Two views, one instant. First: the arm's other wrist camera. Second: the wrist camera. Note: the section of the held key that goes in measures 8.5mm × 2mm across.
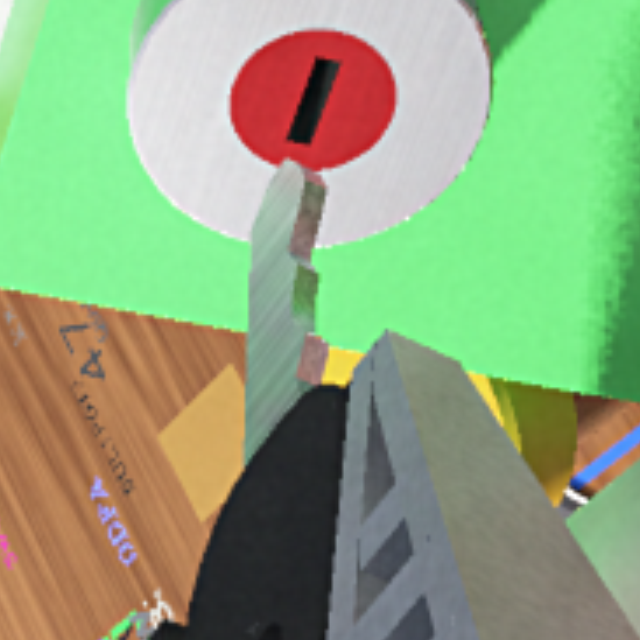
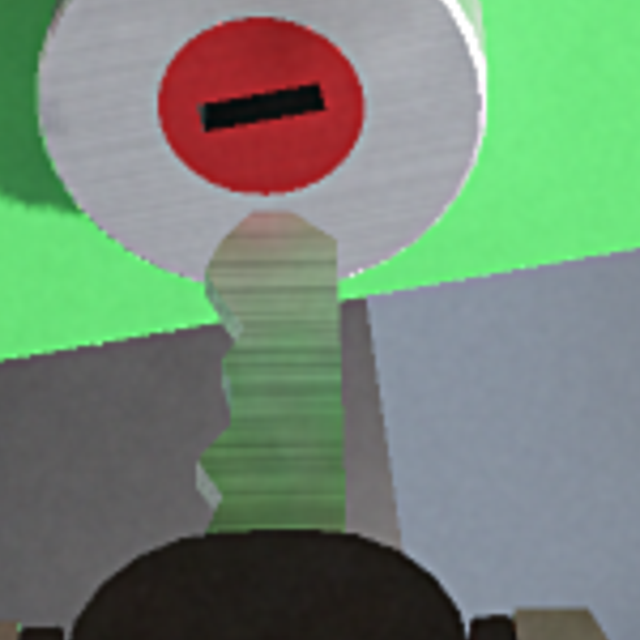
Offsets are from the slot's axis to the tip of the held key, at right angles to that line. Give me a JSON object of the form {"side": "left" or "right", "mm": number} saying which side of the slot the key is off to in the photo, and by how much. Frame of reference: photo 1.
{"side": "left", "mm": 2.7}

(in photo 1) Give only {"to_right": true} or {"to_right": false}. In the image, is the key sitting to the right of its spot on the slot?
{"to_right": false}

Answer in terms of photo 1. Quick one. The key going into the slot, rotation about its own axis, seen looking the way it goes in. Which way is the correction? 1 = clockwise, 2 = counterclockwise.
2

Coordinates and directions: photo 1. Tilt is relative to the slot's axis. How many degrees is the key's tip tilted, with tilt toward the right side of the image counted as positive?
4°

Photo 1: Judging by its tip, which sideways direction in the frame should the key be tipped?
Left
